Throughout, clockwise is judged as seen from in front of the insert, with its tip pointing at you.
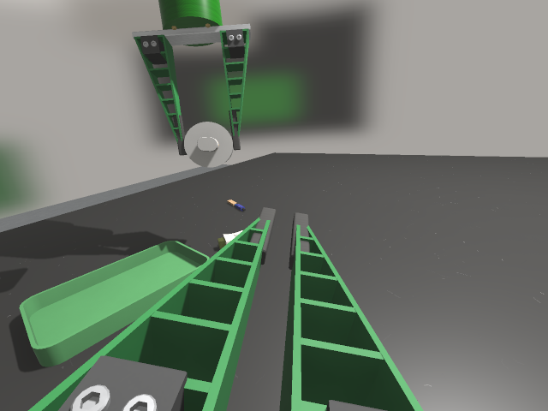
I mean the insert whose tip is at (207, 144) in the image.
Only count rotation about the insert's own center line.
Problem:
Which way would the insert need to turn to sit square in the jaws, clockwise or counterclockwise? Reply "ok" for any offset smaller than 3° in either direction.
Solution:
counterclockwise
